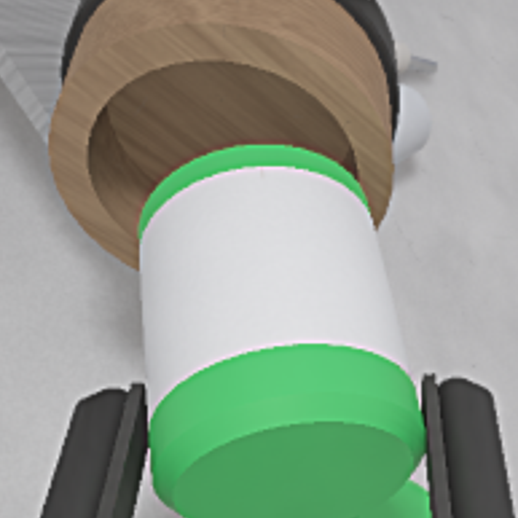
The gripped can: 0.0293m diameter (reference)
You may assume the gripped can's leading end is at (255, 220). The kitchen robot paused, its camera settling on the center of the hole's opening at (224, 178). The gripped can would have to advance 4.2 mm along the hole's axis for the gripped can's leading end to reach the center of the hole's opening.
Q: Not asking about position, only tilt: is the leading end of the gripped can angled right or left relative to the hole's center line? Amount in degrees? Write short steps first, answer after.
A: Leading end at (255, 220)
30 mm back along its center line: (285, 418)
If it were straight, that would be at (238, 408)
The difference has a component of 49.3 px right
At about 9.27 px/mm, that's 49.3 / 9.27 = 5.3 mm
Its rear end leans asin(5.3 / 30) = 10° that way, so its leading end points left
Final answer: Left, 10°
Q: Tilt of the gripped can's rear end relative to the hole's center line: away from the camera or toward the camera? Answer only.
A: Away
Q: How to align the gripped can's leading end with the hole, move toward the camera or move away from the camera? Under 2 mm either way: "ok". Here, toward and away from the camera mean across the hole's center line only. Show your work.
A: Leading end at (255, 220), hole at (224, 178)
Gap along the axis ≈ 4.2 mm
Pushed straight in, it lands at (256, 199)
Its miss has a component of 16.0 px away from the camera
Scale that way ≈ 5.91 px/mm
Offset = 16.0 / 5.91 = 2.7 mm
Final answer: Toward
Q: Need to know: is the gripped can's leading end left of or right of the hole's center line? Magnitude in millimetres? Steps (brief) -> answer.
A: Leading end at (255, 220), hole at (224, 178)
Gap along the axis ≈ 4.2 mm
Pushed straight in, it lands at (256, 199)
Its miss has a component of 34.1 px right
Scale that way ≈ 7.75 px/mm
Offset = 34.1 / 7.75 = 4.4 mm
Final answer: Right, 4.4 mm
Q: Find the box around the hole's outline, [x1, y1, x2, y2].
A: [87, 61, 357, 272]
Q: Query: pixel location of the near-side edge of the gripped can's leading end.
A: (266, 146)
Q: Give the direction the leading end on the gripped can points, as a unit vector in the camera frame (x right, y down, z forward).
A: [-0.19, -0.80, 0.57]
